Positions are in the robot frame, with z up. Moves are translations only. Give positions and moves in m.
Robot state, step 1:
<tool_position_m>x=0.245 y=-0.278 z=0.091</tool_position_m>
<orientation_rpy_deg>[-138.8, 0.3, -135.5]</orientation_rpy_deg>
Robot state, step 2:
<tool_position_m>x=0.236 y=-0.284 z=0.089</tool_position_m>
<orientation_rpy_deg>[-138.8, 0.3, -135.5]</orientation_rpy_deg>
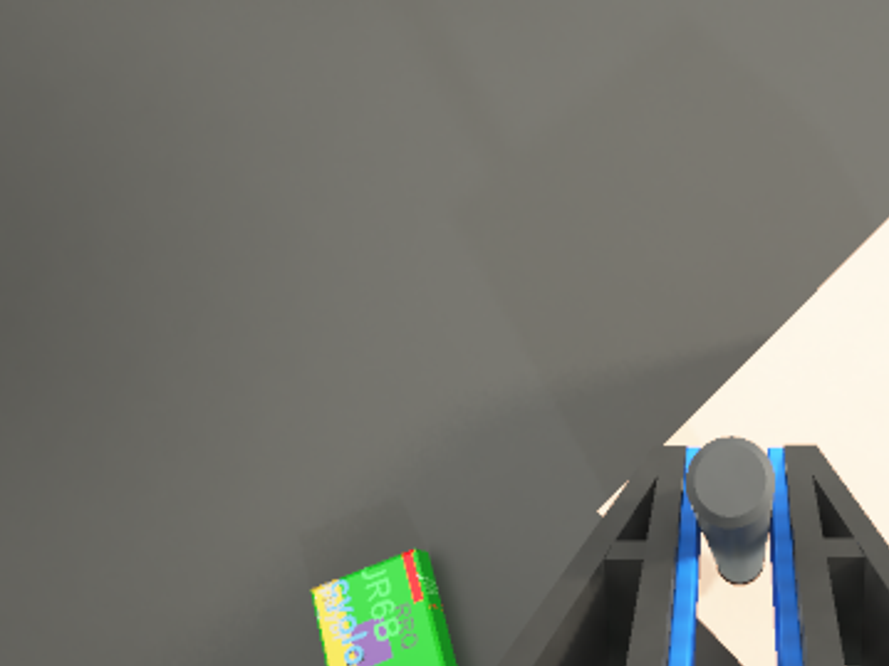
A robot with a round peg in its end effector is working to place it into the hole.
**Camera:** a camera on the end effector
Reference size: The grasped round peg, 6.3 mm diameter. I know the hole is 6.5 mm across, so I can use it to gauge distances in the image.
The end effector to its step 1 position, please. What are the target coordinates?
x=0.245 y=-0.278 z=0.091
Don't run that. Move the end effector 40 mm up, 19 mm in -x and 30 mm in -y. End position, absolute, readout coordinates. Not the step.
x=0.217 y=-0.314 z=0.129
